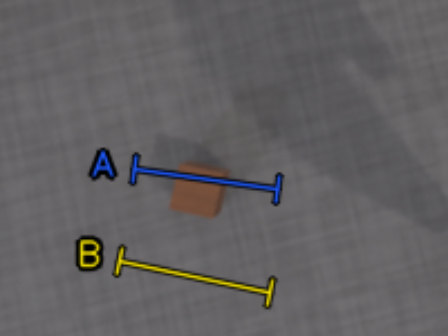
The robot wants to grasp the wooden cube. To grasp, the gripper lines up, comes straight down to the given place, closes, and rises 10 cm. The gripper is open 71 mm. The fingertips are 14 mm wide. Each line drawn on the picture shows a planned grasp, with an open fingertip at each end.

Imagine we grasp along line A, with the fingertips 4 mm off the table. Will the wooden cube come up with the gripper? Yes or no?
Yes
